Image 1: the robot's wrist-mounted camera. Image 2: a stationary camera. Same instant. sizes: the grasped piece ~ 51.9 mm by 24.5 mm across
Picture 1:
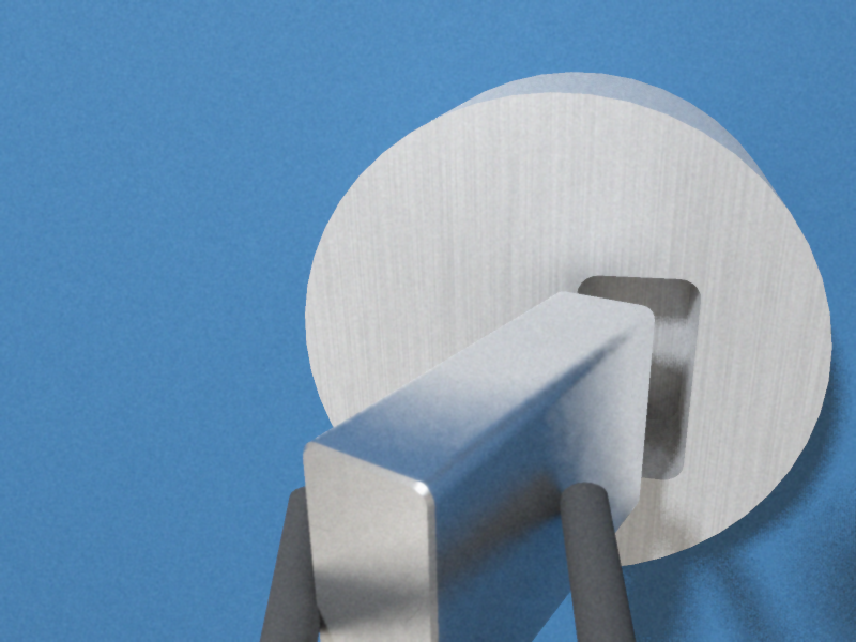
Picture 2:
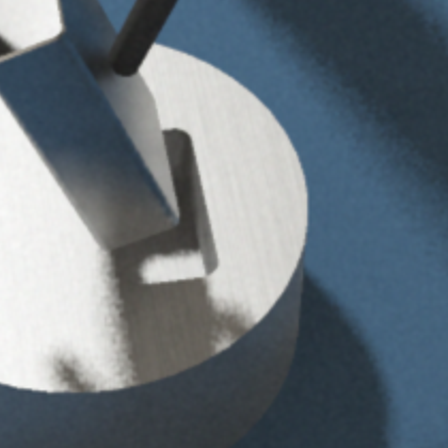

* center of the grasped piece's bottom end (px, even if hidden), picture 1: (597, 400)
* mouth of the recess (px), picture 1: (631, 382)
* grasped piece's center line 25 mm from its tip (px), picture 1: (549, 444)
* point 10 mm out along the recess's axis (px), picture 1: (631, 400)
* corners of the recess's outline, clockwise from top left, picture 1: (577, 274), (703, 280), (682, 482), (570, 469)
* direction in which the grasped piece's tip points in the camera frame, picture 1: [0.58, -0.30, 0.76]
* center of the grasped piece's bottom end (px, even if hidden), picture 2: (128, 172)
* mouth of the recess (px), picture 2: (156, 204)
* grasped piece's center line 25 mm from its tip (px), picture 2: (96, 120)
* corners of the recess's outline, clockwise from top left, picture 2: (93, 137), (189, 126), (221, 274), (121, 287)
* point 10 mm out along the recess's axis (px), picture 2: (156, 182)
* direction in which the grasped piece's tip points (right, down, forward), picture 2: [0.36, 0.58, 0.73]
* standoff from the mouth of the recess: 0.0140 m
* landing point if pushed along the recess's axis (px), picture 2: (129, 203)
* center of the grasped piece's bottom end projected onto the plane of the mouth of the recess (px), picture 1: (600, 374)
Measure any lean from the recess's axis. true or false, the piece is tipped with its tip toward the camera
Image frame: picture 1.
false
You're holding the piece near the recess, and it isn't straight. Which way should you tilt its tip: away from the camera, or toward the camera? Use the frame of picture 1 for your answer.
toward
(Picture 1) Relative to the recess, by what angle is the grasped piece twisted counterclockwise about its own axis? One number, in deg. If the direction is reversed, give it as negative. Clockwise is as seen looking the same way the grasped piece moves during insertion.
0.0
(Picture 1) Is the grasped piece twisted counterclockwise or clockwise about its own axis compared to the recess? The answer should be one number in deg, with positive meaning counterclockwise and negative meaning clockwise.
0.0
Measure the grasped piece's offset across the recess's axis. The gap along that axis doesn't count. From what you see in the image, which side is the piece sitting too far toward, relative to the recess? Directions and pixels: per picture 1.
The left
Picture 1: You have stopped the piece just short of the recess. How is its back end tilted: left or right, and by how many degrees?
Left, 20.6°
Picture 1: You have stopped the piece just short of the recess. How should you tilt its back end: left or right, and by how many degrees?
Right, 20.6°
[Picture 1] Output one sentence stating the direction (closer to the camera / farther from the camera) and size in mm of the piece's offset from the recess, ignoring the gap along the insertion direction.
The piece is 1.5 mm closer to the camera.
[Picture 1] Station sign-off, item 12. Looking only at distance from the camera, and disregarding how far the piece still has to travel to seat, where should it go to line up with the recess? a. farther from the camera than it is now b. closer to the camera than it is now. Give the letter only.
a
